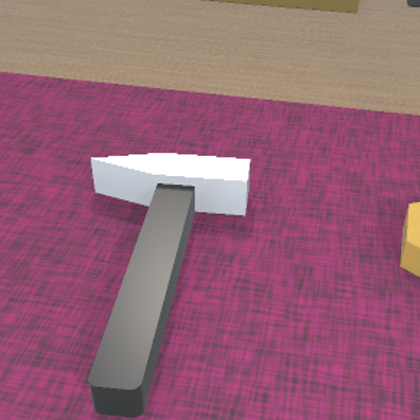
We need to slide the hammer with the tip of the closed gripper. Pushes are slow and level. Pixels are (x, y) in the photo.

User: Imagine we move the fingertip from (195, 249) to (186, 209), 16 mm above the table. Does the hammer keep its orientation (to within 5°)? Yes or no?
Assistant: No
